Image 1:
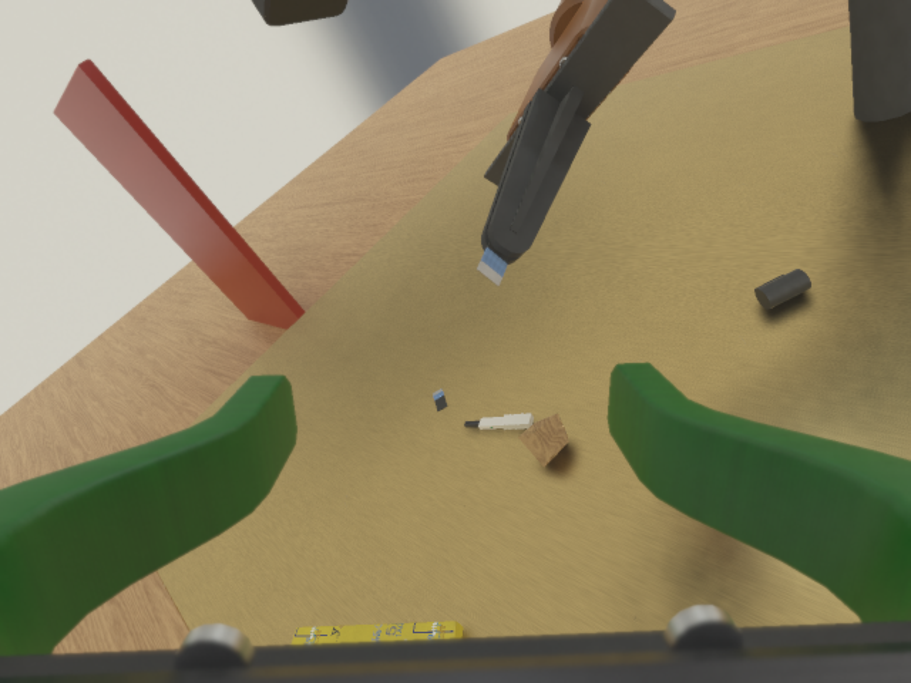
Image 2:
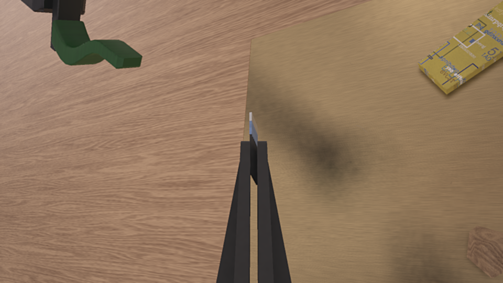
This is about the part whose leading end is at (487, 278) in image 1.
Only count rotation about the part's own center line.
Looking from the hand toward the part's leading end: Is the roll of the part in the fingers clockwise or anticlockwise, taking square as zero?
Anticlockwise
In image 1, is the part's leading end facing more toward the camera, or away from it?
Toward
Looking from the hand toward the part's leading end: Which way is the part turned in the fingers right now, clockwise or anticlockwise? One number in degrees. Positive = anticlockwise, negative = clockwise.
13.5
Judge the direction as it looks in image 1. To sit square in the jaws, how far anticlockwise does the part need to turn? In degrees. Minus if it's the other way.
13.5
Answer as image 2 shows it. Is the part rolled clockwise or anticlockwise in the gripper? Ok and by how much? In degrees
Anticlockwise, 13.5°
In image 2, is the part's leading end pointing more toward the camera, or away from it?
Away
